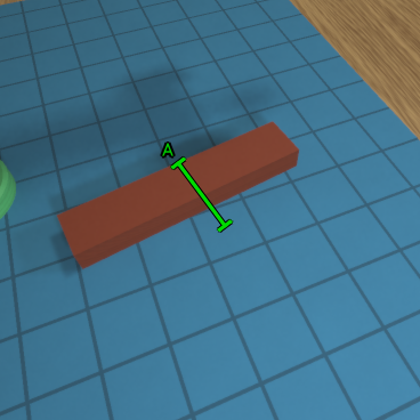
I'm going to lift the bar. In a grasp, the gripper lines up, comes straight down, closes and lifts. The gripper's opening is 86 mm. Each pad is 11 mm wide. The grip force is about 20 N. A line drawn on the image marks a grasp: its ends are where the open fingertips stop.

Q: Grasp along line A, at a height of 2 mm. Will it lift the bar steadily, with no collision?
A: Yes
